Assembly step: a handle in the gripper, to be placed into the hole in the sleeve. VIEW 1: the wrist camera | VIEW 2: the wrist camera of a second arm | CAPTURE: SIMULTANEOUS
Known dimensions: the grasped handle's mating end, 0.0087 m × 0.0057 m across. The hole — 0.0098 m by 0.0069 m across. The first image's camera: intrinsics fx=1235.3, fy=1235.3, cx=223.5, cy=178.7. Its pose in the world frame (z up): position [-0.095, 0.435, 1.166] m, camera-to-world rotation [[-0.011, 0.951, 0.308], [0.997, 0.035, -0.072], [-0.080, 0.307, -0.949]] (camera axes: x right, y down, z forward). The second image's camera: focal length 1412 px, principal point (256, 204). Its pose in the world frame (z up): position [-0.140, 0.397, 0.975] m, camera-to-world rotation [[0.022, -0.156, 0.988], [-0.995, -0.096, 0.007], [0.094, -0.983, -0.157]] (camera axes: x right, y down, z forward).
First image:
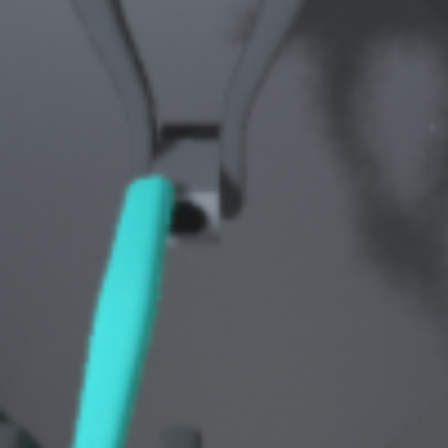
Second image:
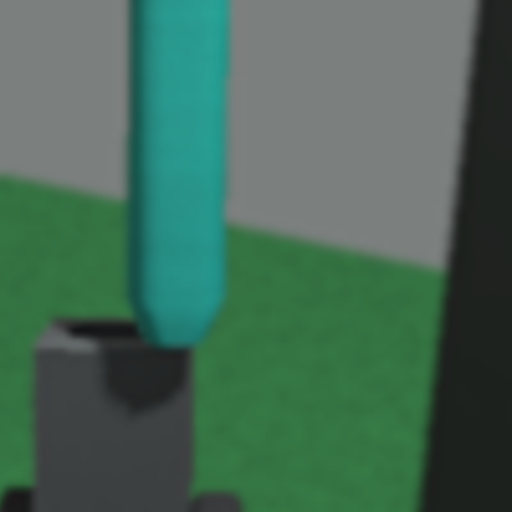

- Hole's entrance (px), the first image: (182, 219)
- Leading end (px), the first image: (152, 186)
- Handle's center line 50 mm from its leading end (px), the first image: (131, 289)
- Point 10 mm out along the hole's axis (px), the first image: (180, 237)
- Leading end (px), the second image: (174, 340)
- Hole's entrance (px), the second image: (117, 331)
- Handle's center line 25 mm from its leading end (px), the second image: (178, 52)
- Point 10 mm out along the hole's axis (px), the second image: (118, 224)
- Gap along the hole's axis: 1.1 mm
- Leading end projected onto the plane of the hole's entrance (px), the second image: (174, 352)
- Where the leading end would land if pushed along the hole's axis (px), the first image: (152, 184)
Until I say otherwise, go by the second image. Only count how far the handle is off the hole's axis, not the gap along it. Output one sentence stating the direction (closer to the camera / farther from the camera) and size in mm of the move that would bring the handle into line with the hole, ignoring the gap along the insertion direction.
Move it 7.5 mm farther from the camera.
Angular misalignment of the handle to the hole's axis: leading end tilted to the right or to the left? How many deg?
0°
